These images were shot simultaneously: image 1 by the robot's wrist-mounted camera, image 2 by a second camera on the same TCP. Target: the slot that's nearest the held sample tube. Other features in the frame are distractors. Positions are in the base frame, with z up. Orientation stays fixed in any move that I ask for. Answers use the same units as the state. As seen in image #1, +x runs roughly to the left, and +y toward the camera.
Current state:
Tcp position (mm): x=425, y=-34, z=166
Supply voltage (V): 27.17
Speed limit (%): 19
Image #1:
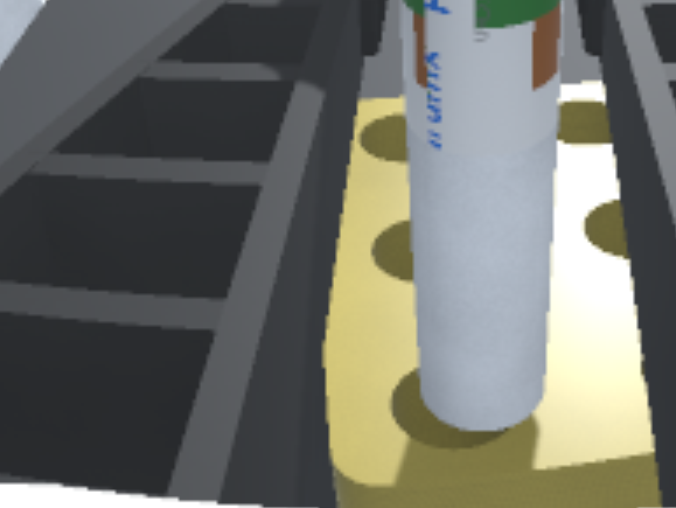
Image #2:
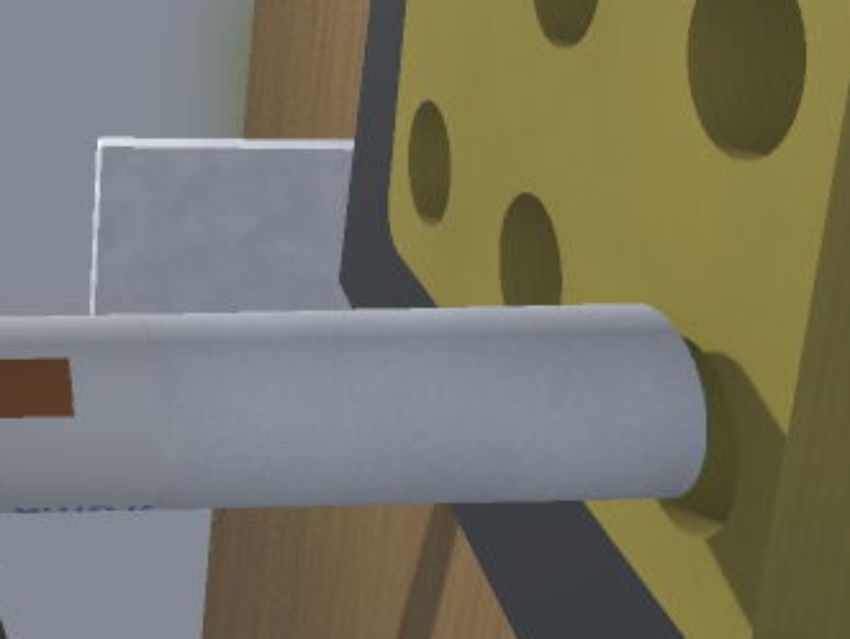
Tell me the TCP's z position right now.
166 mm

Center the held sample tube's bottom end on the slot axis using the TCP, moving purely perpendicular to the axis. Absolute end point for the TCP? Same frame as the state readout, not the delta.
x=430, y=-34, z=166
